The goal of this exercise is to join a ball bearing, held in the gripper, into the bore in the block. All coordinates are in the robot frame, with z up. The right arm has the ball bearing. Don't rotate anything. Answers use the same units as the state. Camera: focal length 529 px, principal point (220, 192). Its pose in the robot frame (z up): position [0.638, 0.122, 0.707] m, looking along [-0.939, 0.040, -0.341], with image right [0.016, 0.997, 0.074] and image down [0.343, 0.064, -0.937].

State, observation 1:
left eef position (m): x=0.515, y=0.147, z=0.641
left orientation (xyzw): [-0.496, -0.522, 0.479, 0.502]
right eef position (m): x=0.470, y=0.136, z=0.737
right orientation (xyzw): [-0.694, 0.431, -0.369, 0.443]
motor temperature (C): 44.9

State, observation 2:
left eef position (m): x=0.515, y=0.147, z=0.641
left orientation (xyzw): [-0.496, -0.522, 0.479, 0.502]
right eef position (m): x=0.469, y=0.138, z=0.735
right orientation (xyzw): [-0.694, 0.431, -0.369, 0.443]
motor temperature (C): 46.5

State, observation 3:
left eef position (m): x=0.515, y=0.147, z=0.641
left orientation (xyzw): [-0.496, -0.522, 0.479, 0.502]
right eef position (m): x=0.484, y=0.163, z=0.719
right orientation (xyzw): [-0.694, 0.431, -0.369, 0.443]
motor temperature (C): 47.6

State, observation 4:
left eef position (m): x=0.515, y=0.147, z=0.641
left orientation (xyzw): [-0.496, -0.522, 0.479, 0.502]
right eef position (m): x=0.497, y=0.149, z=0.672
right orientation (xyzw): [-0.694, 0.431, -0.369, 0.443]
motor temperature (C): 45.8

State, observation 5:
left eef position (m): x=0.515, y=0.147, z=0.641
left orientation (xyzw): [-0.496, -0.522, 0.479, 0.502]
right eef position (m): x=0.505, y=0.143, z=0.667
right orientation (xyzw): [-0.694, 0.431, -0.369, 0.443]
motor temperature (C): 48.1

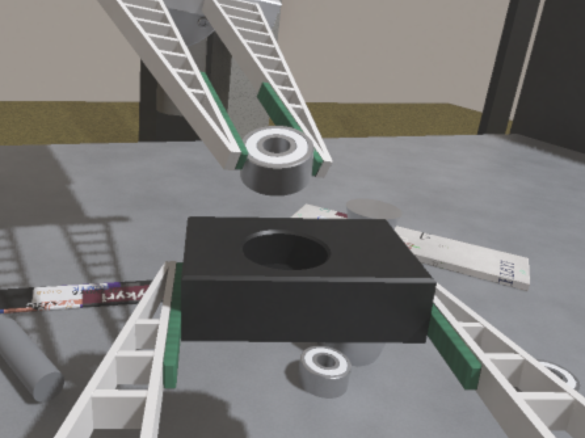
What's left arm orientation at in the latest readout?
[-0.496, -0.522, 0.479, 0.502]
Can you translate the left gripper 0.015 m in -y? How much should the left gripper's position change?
x=0.000, y=-0.015, z=0.000
